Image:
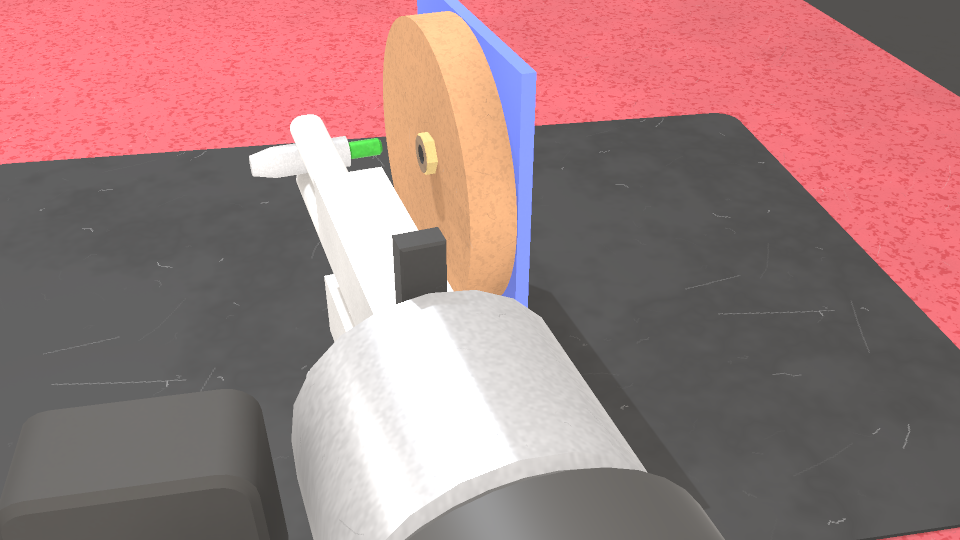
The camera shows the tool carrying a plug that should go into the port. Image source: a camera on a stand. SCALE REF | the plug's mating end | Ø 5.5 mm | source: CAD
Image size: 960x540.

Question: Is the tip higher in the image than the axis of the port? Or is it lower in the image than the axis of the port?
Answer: higher
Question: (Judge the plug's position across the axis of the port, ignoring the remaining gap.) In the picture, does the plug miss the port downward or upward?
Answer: It misses upward in the picture.
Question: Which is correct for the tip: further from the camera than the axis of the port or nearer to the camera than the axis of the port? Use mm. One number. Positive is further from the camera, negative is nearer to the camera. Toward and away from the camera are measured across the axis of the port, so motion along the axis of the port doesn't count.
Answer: 7
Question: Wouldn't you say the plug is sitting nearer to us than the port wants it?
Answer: No
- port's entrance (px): x=421, y=154
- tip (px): x=380, y=145
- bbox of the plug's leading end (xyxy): [379, 140, 382, 151]
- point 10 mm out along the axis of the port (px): x=390, y=159
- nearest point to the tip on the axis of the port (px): x=388, y=159
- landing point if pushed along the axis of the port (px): x=413, y=140
